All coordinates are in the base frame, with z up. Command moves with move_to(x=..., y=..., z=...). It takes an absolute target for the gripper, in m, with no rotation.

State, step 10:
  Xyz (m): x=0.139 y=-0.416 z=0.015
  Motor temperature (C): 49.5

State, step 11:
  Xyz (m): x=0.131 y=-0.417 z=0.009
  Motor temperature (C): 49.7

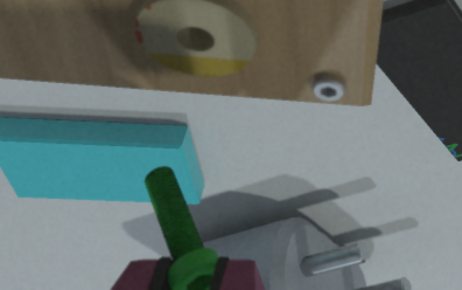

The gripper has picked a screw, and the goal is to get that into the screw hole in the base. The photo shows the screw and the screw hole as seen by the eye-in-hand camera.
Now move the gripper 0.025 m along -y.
move_to(x=0.131, y=-0.442, z=0.009)
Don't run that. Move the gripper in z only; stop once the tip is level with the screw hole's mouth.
move_to(x=0.131, y=-0.417, z=0.006)
